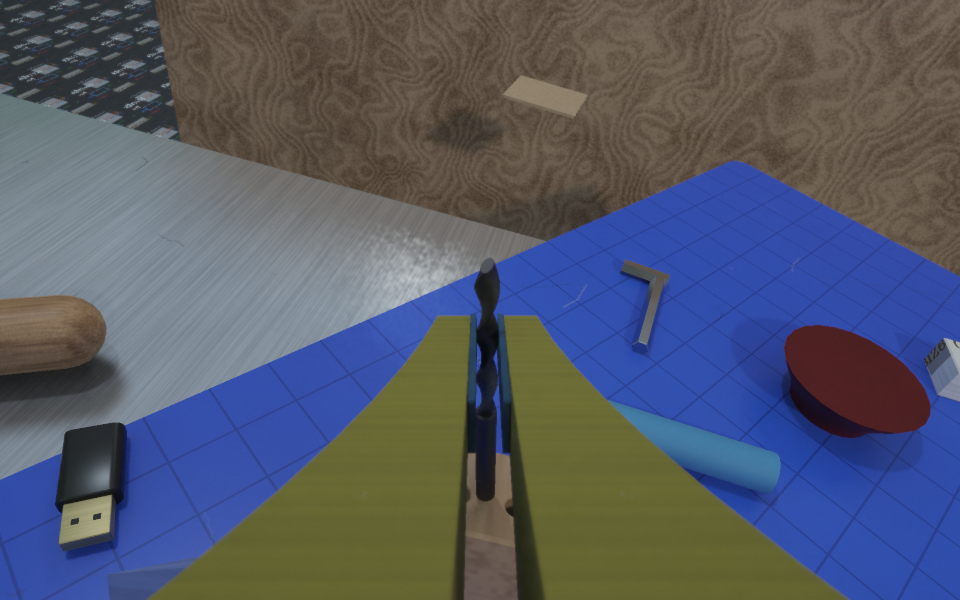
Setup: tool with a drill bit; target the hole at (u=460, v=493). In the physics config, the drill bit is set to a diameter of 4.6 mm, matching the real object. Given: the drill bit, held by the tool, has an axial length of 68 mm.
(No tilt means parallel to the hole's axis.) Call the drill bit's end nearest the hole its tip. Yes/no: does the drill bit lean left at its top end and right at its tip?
yes
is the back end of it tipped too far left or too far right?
left
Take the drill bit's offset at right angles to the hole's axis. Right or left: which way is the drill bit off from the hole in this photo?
It's off to the right.
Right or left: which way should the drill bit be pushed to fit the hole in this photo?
It should be pushed to the left.
